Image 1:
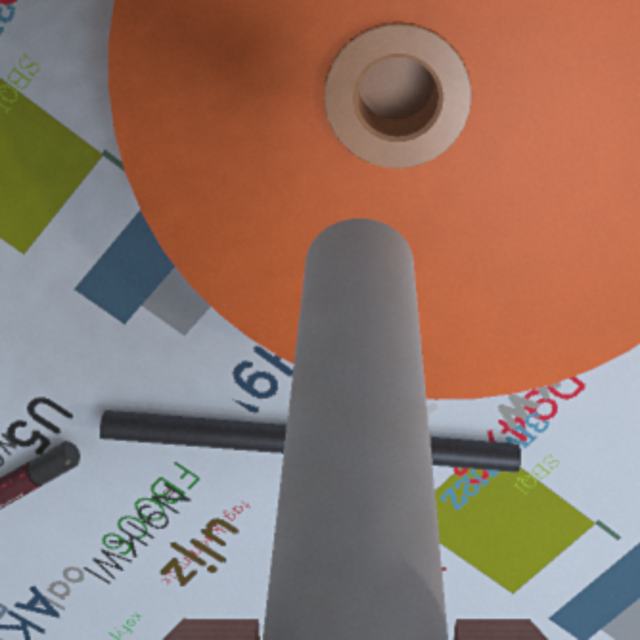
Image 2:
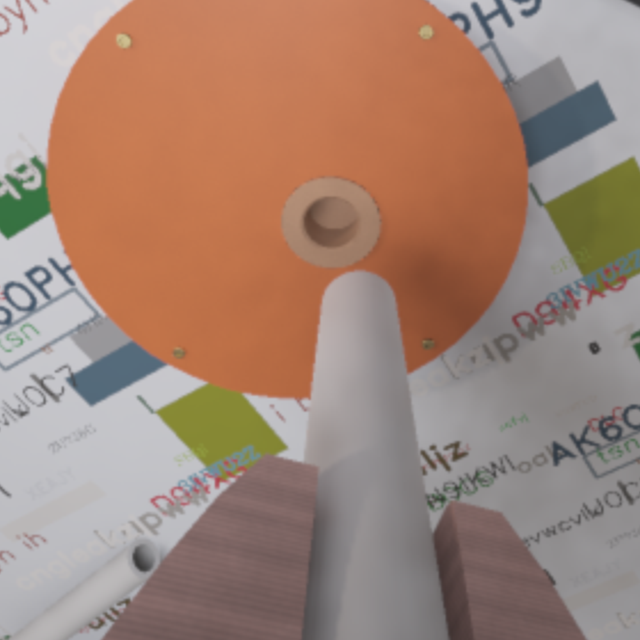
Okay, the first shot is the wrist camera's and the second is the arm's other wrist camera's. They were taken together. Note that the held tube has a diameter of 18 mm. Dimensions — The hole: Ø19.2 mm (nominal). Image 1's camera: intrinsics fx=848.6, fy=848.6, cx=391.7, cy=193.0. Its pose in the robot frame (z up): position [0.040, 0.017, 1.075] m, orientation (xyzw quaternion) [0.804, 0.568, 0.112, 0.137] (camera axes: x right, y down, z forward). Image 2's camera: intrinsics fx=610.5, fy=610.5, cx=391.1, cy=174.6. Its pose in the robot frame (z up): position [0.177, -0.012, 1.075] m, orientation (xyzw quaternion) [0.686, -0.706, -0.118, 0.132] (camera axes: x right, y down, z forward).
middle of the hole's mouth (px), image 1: (398, 98)
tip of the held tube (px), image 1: (359, 265)
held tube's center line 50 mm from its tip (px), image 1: (357, 503)
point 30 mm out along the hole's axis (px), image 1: (402, 134)
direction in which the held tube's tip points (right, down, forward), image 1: [-0.03, -0.47, 0.88]
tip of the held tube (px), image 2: (359, 305)
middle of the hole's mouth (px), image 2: (331, 224)
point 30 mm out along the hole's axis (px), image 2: (324, 266)
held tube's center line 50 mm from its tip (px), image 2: (361, 437)
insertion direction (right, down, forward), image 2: [-0.02, -0.35, 0.94]
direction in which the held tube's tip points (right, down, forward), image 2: [-0.06, -0.22, 0.97]
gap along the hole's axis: 65.8 mm
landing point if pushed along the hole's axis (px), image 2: (364, 200)
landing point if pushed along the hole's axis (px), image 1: (363, 147)
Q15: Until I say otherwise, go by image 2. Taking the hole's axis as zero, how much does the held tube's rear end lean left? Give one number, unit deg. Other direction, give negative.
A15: -1
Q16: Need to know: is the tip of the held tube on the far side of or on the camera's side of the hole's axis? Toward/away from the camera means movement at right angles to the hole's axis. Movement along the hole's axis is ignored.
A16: camera's side
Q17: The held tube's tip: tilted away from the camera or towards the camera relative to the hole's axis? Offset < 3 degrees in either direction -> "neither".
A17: away
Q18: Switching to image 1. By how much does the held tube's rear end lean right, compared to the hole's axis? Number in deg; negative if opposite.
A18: 0
